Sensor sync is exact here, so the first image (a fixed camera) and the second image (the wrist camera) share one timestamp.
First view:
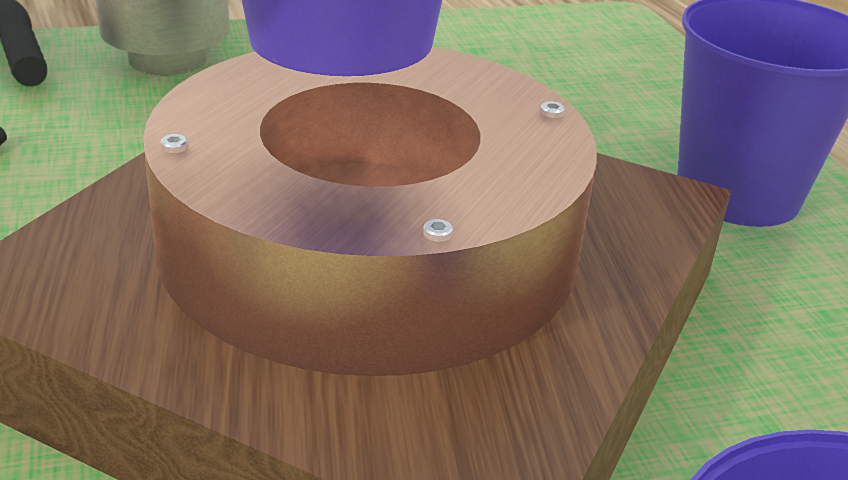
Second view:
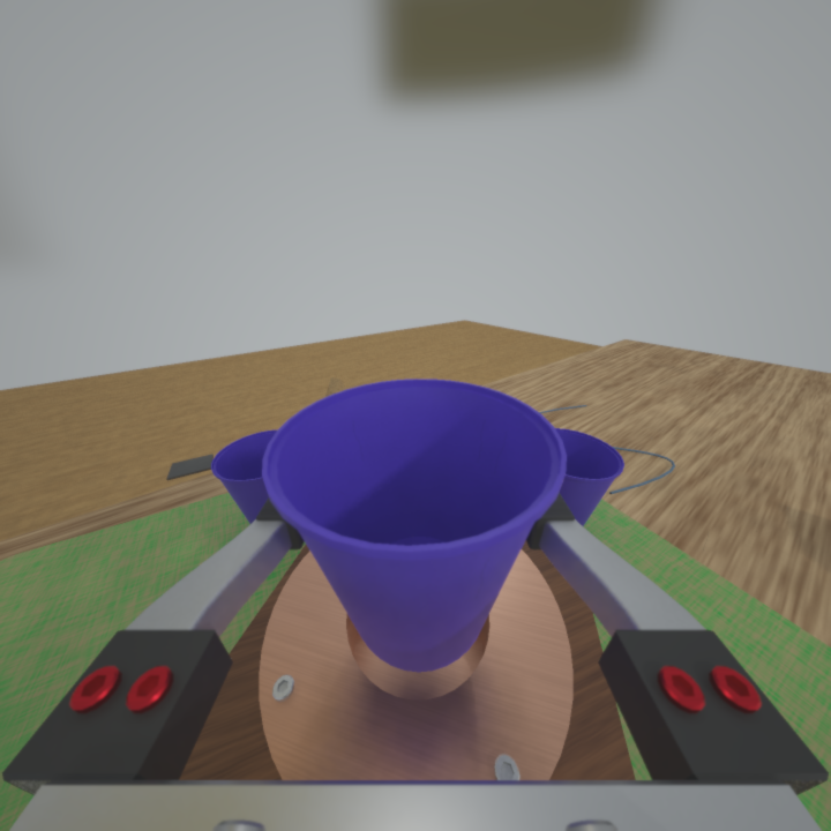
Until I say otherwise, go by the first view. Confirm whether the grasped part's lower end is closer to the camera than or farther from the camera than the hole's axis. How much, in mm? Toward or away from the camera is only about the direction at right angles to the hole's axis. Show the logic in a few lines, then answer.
The first view: bottom at [341, 39], hole at [370, 130]
The second view: bottom at [419, 590], hole at [417, 607]
Let g be the gap along the axis, d the offset away from the first view's camera, and s the offset to the right in the first view
s ≈ -8.4 mm
In the first view it looks 23.2 mm out along the axis: 0.88 g + 0.47 d + 0.01 s = 23.2
In the second view it looks 0.6 mm across the axis (right is positive): -0.97 d - 0.25 s = 0.6
Solving: g = 25.6 mm, d = 1.5 mm
Answer: 1.5 mm farther
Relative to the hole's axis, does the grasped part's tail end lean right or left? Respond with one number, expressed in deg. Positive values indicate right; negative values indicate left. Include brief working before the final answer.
Bottom at [341, 39]
10 mm back along its center line: [342, 2]
If it were straight, that would be at [342, 2]
The difference has a component of 0.2 px left
At about 3.93 px/mm, that's 0.2 / 3.93 = 0.1 mm
Its tail end leans asin(0.1 / 10) = 1° that way, so its bottom points right
Answer: -1
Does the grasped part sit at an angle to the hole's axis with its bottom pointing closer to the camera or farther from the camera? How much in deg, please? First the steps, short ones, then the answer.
If it were straight, the grasped part would be seen about 67° from end-on
It's seen about 68° from end-on
Its tail end leans 68 - 67 = 1° farther from the camera, so its bottom points closer to the camera
Answer: 1° closer
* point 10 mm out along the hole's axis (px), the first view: [372, 96]
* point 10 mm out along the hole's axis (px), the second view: [417, 593]
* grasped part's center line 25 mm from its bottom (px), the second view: [417, 544]
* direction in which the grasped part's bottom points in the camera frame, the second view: [0.03, 0.88, 0.47]
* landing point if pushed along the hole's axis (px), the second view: [419, 629]
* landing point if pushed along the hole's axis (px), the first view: [340, 126]
